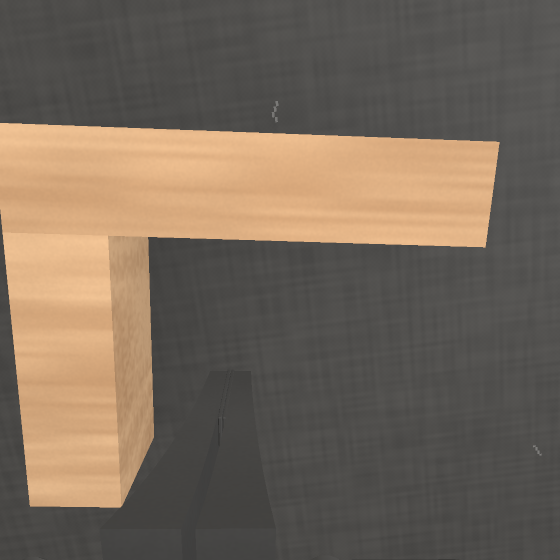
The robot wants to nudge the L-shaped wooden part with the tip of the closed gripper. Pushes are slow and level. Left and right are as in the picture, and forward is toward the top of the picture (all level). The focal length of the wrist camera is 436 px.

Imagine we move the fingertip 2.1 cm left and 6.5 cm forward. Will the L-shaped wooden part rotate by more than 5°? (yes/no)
no
